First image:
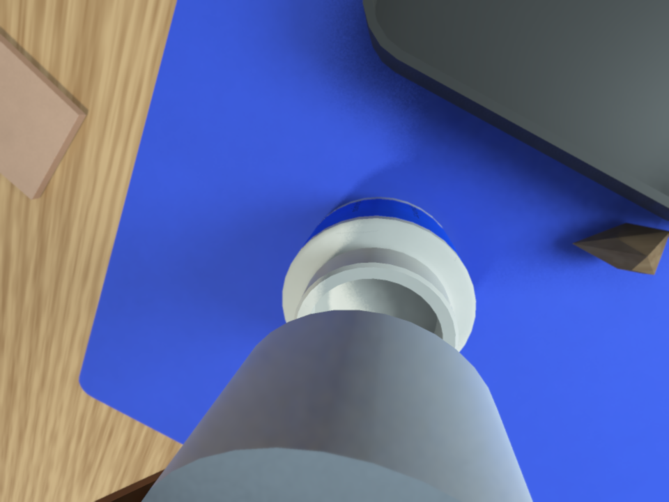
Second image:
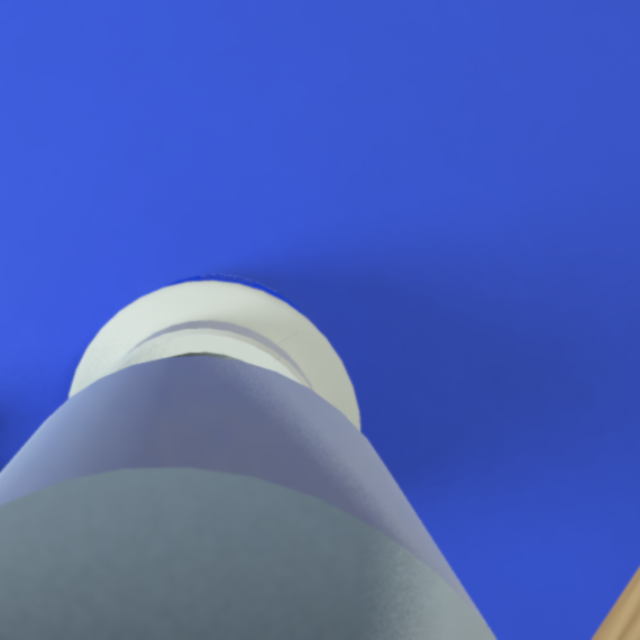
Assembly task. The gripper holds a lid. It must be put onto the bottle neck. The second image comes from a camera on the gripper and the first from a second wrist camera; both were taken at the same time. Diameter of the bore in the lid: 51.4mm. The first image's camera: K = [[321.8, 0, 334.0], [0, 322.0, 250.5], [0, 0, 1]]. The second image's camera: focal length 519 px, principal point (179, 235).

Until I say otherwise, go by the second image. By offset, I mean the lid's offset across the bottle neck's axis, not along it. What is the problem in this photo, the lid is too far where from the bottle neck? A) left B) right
B

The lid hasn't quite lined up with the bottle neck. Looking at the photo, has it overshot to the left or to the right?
It has overshot to the right.

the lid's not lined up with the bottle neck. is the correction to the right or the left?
to the left

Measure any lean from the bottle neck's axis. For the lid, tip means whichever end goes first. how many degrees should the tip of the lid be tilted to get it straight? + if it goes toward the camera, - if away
-3.7°

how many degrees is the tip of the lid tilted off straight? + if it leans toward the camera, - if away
+3.7°

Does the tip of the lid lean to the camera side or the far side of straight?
It leans to the camera side, by 3.7°.

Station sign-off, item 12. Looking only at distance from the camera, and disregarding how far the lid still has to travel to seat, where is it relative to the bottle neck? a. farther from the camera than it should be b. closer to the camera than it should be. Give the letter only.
a

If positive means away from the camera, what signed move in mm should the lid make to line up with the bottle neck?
-1 mm

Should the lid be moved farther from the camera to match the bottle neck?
No

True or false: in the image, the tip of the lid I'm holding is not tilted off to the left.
False
